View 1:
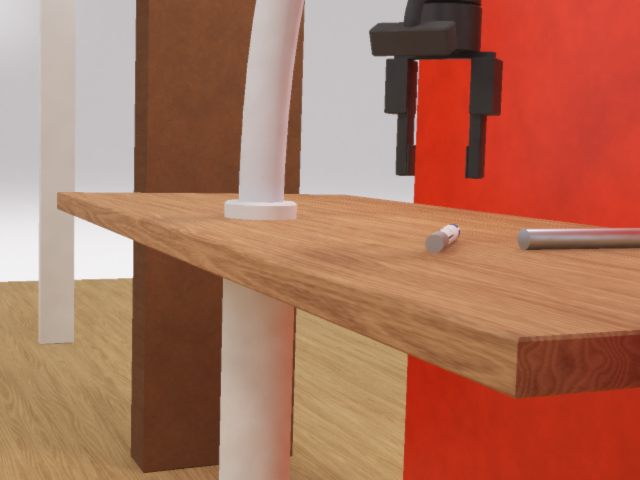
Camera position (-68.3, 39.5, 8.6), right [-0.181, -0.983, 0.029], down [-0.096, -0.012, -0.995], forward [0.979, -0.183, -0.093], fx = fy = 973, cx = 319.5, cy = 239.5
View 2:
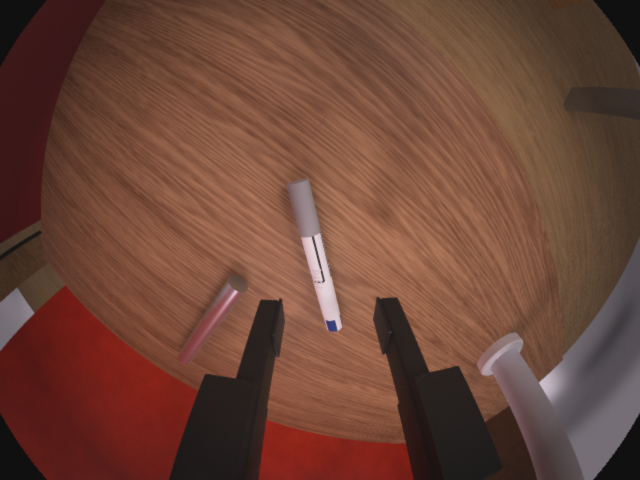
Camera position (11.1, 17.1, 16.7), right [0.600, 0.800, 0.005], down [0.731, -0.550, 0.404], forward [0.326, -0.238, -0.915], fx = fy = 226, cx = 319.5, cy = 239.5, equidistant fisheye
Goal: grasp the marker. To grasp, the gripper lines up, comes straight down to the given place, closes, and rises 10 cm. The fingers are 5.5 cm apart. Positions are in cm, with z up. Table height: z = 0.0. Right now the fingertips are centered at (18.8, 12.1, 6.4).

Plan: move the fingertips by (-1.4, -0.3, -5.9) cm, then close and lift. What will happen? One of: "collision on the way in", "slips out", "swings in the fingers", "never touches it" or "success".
success

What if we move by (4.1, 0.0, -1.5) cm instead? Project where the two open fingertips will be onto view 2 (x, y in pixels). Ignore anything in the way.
(323, 329) and (395, 325)

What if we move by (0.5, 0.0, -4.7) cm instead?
(295, 273) and (365, 272)

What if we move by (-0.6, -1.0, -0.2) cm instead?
(266, 307) and (355, 307)

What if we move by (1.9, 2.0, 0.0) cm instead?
(328, 313) and (414, 308)
